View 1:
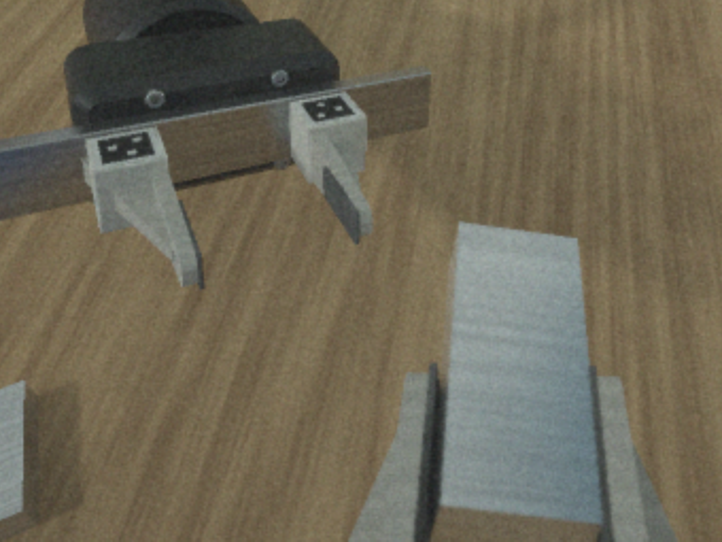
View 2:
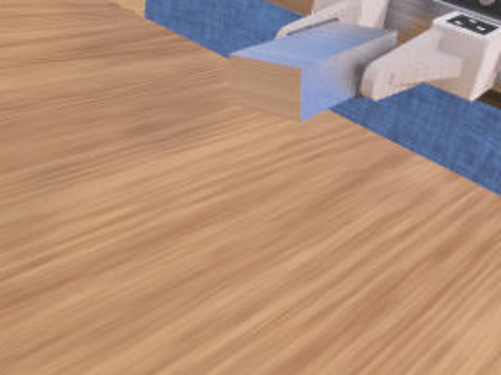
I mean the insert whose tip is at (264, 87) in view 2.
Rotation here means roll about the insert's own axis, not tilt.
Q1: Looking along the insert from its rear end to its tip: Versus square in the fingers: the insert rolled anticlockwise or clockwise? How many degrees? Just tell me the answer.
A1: clockwise, 11°
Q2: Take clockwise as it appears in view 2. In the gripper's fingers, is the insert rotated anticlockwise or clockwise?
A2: anticlockwise
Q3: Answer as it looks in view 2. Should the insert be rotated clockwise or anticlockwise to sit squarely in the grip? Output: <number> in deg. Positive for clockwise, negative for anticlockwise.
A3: 11
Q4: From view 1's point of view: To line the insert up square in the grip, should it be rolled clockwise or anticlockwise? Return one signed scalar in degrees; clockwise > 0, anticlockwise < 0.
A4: -11
